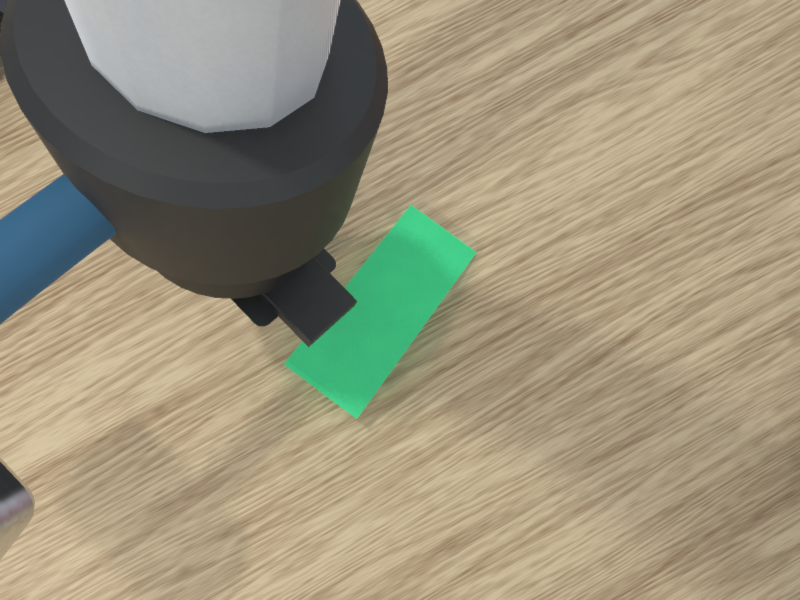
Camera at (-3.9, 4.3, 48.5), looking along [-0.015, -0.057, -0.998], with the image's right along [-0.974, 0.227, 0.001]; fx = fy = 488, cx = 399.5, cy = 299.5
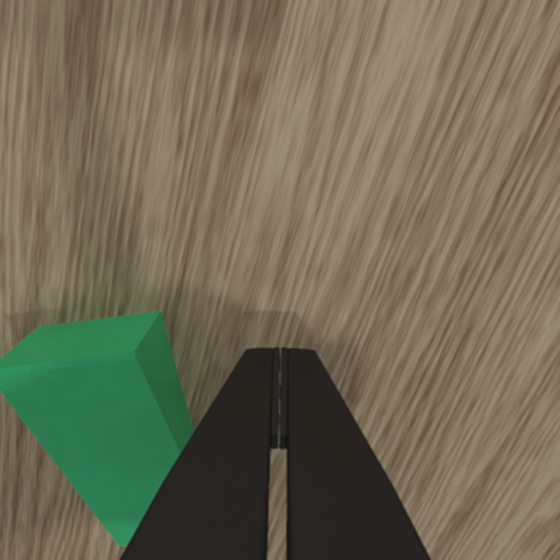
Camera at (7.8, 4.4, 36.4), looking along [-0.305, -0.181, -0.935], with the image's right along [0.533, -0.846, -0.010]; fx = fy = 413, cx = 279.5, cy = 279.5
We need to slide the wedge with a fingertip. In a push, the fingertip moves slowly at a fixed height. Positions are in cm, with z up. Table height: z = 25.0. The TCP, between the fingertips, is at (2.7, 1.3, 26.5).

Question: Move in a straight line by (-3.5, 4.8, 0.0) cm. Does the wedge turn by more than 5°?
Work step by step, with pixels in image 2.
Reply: The push goes from (280, 354) to (69, 366).
In image 2, it goes mostly left.
The center of mass is at (120, 427). Projected to the push's height, it's at (111, 443).
The push's line passes above the center of mass.
Pushing left, above the center of mass, turns it counterclockwise.
Answer: Yes
